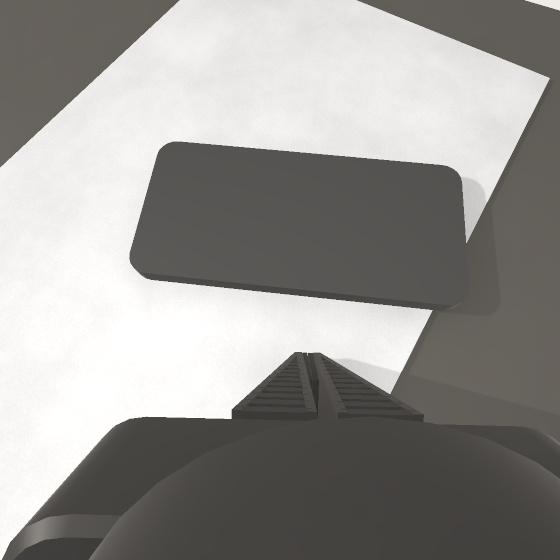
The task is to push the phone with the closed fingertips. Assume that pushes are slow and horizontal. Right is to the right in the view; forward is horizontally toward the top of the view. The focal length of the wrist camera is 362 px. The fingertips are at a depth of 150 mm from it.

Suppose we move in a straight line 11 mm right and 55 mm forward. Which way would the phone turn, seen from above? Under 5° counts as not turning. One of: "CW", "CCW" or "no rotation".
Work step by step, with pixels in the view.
The push goes from [307, 371] to [328, 249].
In the view, it goes mostly up.
The center of mass is at [301, 220].
The push's line passes right of the center of mass.
Pushing up, right of the center of mass, turns it counterclockwise.
Answer: CCW
